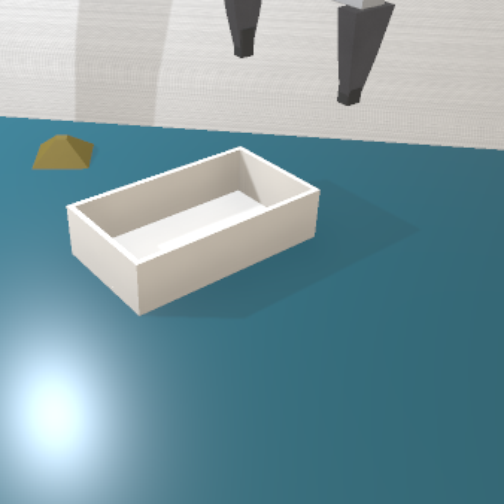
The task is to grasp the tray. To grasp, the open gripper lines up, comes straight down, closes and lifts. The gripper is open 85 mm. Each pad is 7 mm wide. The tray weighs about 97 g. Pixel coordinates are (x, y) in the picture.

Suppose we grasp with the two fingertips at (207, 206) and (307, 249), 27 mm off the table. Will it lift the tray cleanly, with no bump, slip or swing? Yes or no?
Yes
